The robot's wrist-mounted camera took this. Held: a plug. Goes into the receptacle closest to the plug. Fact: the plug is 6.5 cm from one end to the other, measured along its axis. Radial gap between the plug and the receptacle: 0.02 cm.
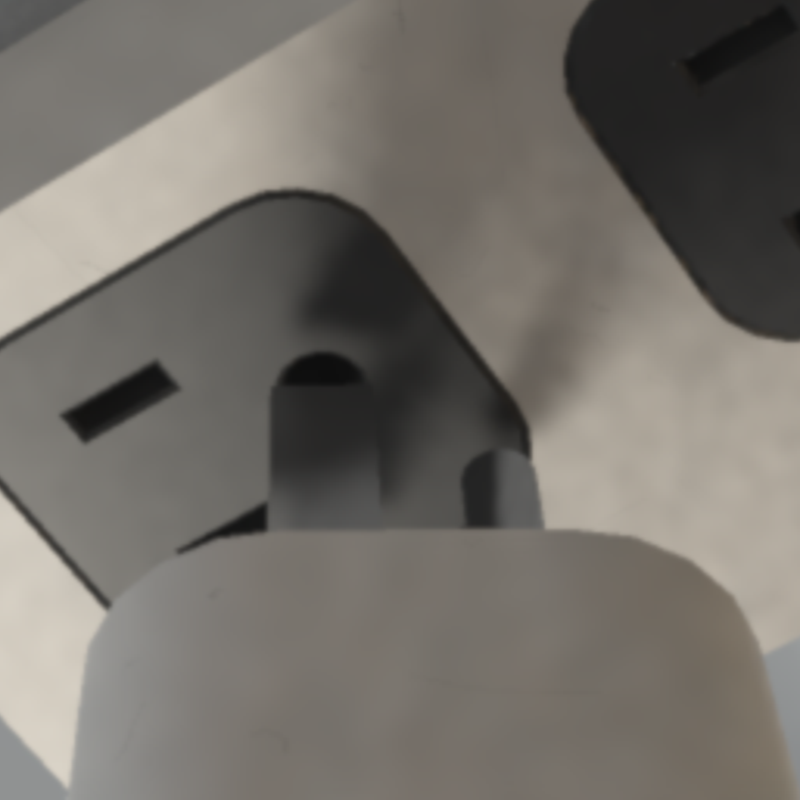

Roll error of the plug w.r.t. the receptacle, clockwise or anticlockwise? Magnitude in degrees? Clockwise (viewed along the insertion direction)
Clockwise, 34 degrees

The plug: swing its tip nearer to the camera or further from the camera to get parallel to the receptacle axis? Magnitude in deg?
Further, 1 degree

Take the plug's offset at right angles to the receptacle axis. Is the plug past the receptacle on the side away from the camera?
Yes

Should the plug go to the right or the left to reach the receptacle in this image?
The left

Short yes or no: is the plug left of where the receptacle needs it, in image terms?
No
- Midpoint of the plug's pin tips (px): (404, 475)
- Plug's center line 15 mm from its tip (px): (416, 649)
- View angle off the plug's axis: 39 degrees
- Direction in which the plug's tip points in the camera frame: [-0.01, -0.39, 0.92]
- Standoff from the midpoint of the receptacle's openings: 2.3 mm
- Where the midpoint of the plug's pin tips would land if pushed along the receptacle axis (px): (402, 452)
